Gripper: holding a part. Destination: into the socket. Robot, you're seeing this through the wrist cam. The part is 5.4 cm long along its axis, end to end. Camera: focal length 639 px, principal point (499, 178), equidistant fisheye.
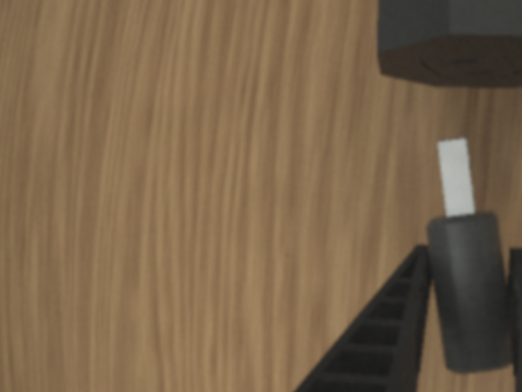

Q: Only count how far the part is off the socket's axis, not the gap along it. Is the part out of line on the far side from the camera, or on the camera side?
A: On the camera side, 6.5 mm.

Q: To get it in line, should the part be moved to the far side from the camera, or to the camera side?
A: To the far side from the camera, 6.5 mm.

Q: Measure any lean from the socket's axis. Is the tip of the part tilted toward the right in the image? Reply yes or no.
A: no

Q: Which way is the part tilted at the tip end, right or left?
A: Left

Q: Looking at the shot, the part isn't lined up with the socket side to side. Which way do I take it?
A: Right

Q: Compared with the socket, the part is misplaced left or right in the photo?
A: Left
